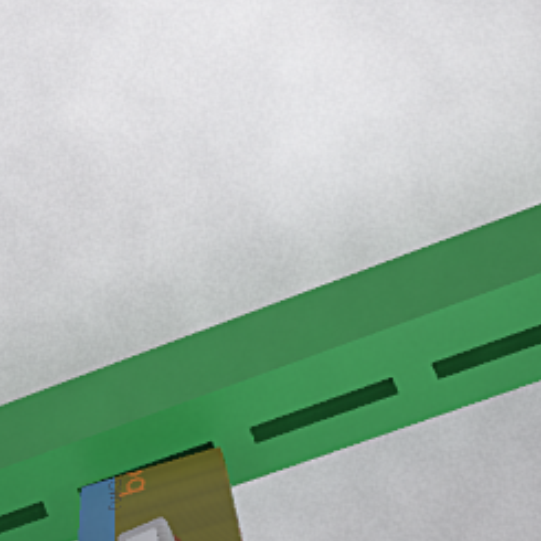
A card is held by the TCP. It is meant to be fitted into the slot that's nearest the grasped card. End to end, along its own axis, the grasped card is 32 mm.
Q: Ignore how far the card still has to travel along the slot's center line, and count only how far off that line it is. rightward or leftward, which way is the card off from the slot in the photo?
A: rightward
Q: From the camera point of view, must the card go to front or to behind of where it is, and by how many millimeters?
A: To behind, 2.0 mm
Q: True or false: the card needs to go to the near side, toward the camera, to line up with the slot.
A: False
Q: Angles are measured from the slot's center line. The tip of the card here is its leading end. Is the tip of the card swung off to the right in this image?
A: No.
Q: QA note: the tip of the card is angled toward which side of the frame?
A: Left
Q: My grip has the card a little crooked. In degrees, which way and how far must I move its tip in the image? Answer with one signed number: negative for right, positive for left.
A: -5°
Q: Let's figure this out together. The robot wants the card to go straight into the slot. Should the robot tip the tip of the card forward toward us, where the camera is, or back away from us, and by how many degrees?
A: Back away from us, 9 degrees.
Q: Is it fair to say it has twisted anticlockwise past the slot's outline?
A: No
